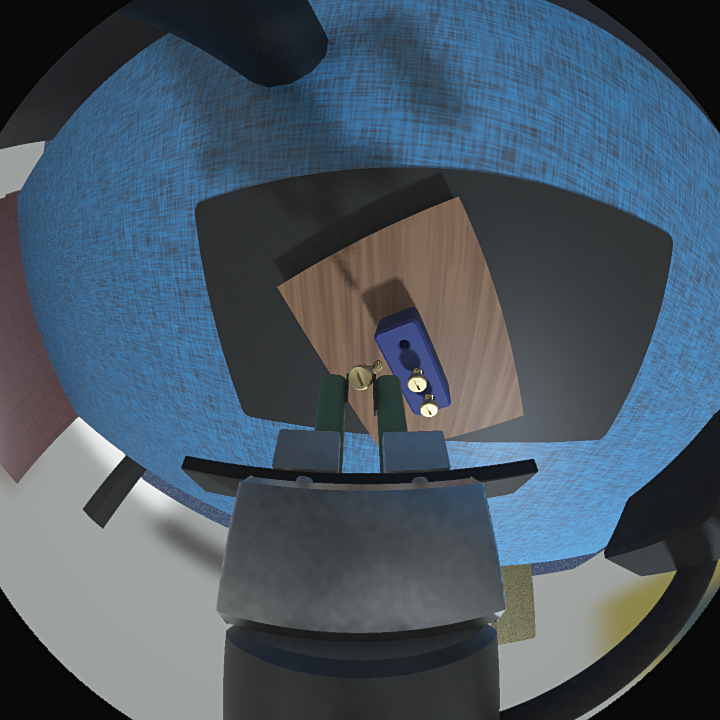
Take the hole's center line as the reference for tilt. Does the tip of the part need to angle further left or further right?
Further left
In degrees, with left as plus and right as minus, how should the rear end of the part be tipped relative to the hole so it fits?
-11°
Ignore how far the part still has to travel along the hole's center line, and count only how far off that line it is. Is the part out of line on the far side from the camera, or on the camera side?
On the far side from the camera, 8 mm.
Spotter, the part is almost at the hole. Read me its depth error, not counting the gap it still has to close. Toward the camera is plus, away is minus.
-8 mm
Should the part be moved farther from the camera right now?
No
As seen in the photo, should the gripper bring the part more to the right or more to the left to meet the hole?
It should bring it more to the right.
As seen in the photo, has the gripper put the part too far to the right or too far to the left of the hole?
It has put it too far to the left.
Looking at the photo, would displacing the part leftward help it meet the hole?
No
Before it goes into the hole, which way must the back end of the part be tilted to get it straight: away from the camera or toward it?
The back end must be tilted 18° away from the camera.
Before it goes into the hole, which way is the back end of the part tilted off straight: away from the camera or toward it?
The back end is tilted 18° toward the camera.
